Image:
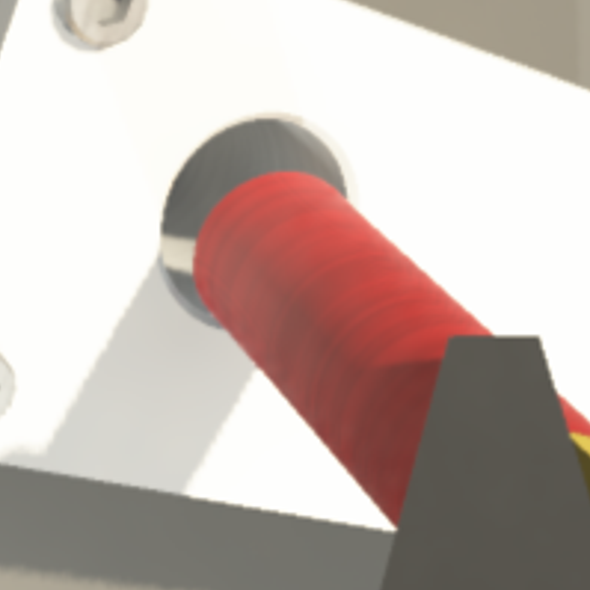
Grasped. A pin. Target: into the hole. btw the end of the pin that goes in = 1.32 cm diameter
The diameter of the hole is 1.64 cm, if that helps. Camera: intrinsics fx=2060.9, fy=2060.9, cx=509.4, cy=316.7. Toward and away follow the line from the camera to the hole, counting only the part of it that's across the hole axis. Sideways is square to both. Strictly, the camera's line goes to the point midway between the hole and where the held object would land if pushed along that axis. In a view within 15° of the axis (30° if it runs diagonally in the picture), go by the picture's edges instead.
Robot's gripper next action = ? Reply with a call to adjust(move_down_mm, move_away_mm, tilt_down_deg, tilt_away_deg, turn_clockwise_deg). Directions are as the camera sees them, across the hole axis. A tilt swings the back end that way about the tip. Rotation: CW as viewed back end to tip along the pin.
adjust(-1.2, 0.1, -7, 3, 0)
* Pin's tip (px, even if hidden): (269, 246)
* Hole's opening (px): (260, 223)
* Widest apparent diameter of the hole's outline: 211 px
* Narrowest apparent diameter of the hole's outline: 178 px
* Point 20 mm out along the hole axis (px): (394, 302)
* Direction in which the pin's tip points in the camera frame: [-0.45, -0.40, 0.80]
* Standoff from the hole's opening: 2.9 mm
